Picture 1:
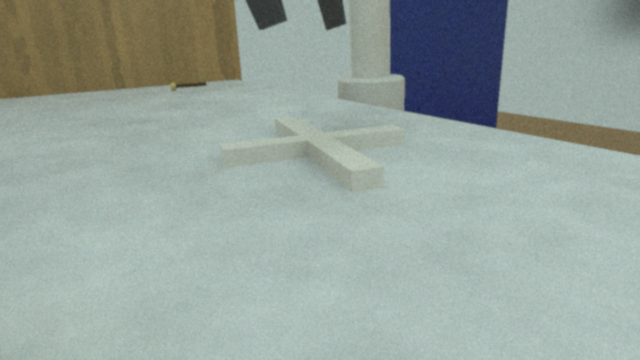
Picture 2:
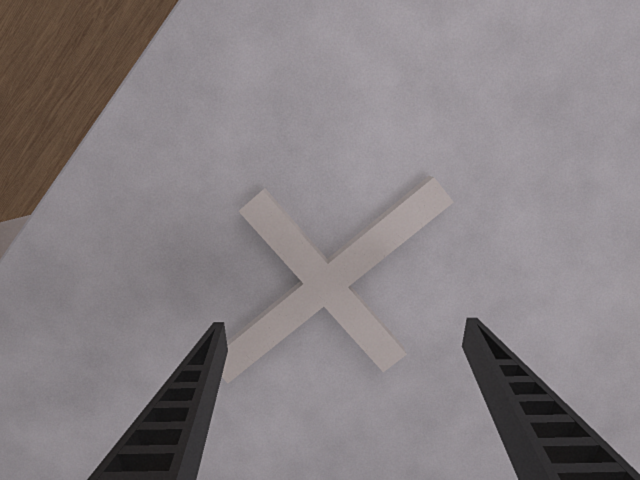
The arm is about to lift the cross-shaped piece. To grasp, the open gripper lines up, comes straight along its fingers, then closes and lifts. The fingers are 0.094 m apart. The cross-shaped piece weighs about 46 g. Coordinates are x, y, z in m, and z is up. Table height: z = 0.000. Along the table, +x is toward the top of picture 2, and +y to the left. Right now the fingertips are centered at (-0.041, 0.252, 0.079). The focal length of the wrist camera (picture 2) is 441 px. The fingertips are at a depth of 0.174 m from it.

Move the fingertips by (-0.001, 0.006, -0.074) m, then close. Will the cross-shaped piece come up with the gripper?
Yes

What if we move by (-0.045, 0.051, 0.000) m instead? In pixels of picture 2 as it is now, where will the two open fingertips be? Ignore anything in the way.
(108, 437) and (334, 433)
